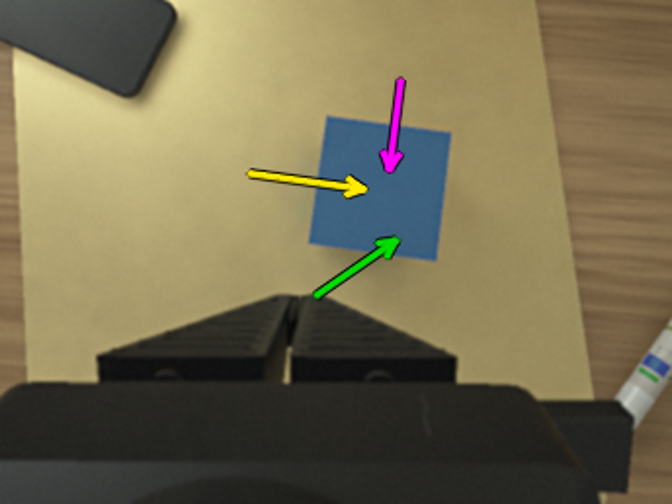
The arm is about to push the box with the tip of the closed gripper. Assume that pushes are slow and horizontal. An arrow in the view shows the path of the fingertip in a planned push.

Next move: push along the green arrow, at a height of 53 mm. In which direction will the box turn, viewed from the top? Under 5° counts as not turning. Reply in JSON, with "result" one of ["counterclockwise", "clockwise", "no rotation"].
{"result": "counterclockwise"}
